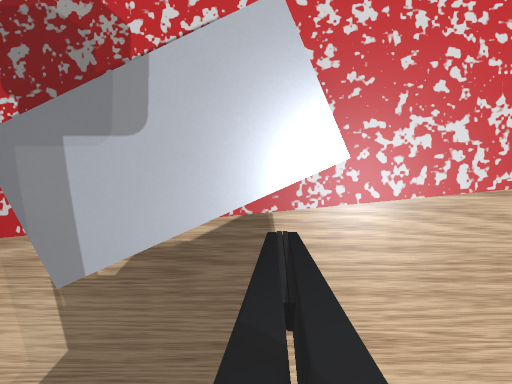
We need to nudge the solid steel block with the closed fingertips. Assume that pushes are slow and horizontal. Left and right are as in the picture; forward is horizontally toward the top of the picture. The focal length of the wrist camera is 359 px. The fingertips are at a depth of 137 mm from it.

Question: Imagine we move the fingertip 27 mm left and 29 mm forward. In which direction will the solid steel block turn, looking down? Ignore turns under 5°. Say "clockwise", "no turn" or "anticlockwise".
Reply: no turn

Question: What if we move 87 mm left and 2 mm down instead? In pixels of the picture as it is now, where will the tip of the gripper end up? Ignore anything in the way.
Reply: (57, 243)

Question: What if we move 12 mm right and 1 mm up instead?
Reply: (311, 245)
